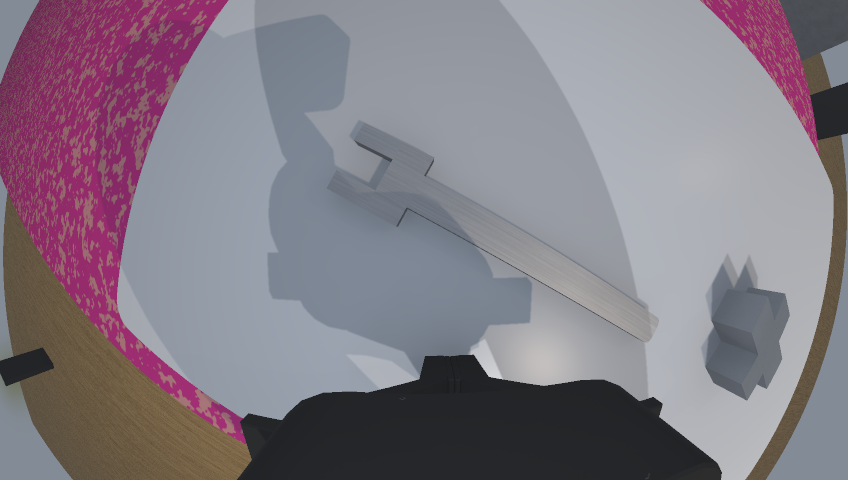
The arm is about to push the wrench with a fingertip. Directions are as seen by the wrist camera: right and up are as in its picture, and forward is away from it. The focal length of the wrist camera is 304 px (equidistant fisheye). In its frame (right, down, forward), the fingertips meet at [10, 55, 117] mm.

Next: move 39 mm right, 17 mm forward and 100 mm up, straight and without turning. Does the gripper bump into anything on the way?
Yes.
